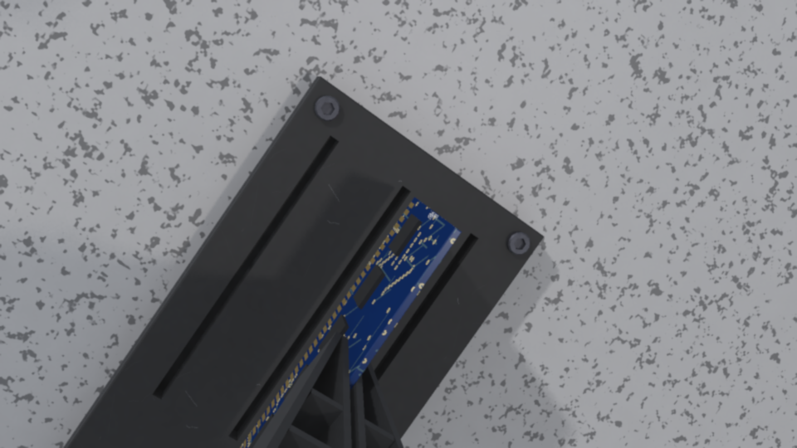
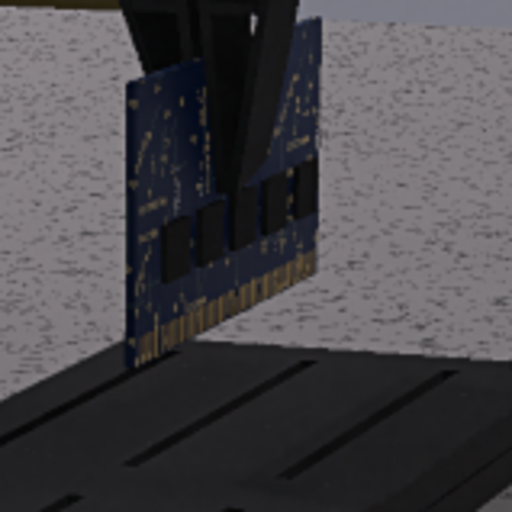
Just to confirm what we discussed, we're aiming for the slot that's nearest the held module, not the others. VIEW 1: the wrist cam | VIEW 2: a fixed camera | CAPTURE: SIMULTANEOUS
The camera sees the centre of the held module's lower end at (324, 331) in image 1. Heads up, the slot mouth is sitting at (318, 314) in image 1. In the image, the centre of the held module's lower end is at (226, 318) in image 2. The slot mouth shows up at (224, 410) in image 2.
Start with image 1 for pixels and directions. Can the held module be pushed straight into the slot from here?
Yes. It's lined up and straight, so push it straight in.
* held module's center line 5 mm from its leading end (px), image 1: (326, 338)
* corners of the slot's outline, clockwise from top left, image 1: (401, 187), (409, 193), (238, 438), (229, 433)
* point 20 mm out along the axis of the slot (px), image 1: (326, 340)
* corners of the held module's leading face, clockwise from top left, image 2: (129, 366), (303, 275), (313, 276), (140, 366)
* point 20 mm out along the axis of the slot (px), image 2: (225, 272)
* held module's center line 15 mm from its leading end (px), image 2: (227, 214)
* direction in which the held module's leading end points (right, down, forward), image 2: [0.01, 0.93, 0.36]
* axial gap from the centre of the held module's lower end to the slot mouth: 13.4 mm
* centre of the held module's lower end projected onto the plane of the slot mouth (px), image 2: (225, 410)
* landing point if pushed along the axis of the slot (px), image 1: (319, 314)
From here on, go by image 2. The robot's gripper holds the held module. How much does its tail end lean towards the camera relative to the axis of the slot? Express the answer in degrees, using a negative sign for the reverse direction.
0
